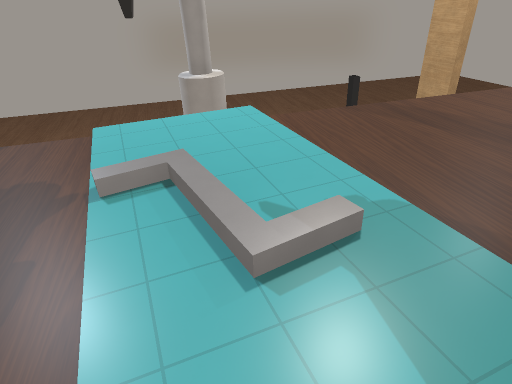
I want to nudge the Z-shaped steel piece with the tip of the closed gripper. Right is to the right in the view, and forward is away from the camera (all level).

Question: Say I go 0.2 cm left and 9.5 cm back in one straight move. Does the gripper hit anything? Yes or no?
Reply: No
